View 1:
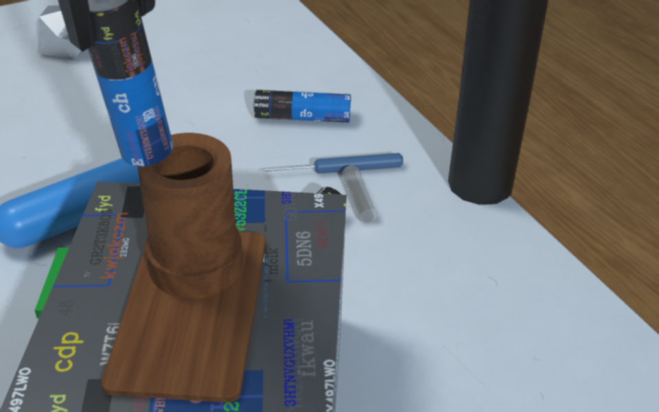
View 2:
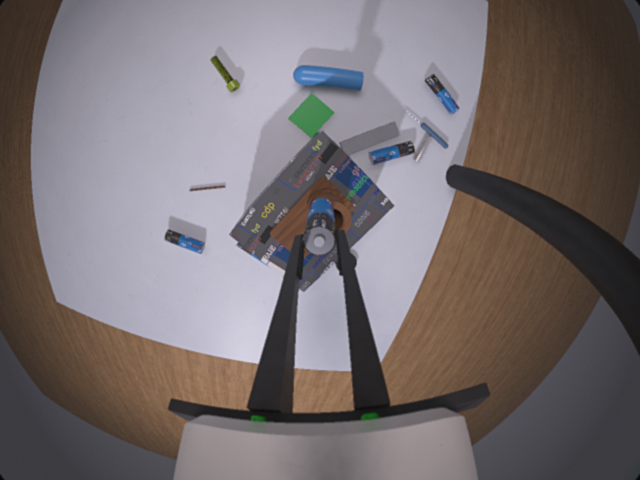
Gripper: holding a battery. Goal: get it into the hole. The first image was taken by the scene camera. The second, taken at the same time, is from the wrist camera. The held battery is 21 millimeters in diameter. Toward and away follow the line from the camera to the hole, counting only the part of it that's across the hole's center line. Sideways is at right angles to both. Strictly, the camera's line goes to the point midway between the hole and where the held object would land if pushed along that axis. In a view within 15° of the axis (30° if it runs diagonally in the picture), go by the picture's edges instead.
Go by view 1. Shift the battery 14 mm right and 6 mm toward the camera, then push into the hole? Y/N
No. Swing the battery's tail end 6 degrees right and 4 degrees away from the camera, pivoting on its tip. Then make that move, and slide it straight in.
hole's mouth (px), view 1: [184, 159]
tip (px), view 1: [147, 149]
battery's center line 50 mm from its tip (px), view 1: [117, 44]
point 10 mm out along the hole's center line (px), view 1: [182, 139]
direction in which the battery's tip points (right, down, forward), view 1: [0.06, 0.70, 0.71]
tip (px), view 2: [321, 209]
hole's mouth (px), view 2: [331, 220]
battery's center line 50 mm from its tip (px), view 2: [320, 229]
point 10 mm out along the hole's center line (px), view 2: [333, 224]
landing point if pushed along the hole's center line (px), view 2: [321, 208]
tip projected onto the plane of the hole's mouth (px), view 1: [147, 154]
